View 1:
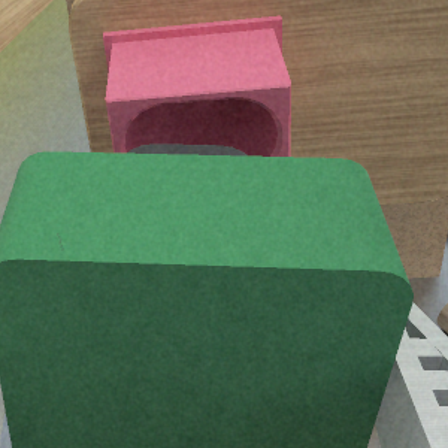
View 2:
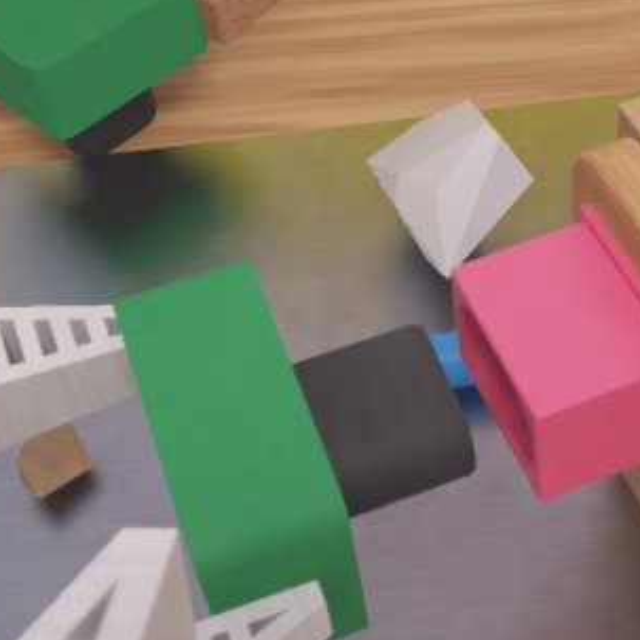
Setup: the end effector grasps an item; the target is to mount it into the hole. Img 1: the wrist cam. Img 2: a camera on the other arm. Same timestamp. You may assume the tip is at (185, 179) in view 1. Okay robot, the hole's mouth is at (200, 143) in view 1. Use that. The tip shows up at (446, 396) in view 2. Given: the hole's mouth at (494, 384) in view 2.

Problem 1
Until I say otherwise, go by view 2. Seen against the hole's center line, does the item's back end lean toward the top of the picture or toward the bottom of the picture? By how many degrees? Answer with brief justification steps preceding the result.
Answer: Tip at (446, 396)
50 mm back along its center line: (176, 490)
If it were straight, that would be at (178, 496)
The difference has a component of 6.5 px toward the top of the picture
At about 5.81 px/mm, that's 6.5 / 5.81 = 1.1 mm
Its back end leans asin(1.1 / 50) = 1° that way, so its tip points toward the bottom of the picture
=> Up, 1°
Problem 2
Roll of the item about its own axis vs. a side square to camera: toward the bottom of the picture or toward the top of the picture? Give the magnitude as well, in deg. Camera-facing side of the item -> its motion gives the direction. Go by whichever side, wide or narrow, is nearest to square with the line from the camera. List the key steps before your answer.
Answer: Across its tip, its midline runs from (418, 335) to (476, 461)
Square to the camera, that would run from (420, 320) to (472, 473)
So it's rolled about 31° toward the top of the picture
=> Up, 31°
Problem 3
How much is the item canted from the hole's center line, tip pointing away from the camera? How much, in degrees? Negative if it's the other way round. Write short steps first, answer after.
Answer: If it were straight, the item would be seen about 80° from end-on
It's seen about 80° from end-on
Its back end leans 80 - 80 = 0°
=> 0
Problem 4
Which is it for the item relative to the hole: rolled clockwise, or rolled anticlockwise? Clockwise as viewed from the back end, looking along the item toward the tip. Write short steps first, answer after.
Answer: Across its tip, its midline runs from (418, 335) to (476, 461)
Matched to the hole, that would run from (418, 340) to (475, 456)
So it's rolled about 6° clockwise
=> Clockwise
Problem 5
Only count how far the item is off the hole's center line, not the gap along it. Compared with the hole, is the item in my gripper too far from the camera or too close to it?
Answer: It's too far from the camera.
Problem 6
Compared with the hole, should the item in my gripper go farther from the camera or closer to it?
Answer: It should go closer to the camera.
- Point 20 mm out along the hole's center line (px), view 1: (206, 202)
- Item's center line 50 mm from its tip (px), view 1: (188, 383)
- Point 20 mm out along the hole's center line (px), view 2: (389, 423)
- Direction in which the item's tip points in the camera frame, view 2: [0.93, -0.31, 0.21]
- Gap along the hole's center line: 8.0 mm
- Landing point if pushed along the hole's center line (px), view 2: (487, 381)
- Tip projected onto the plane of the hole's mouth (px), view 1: (184, 156)
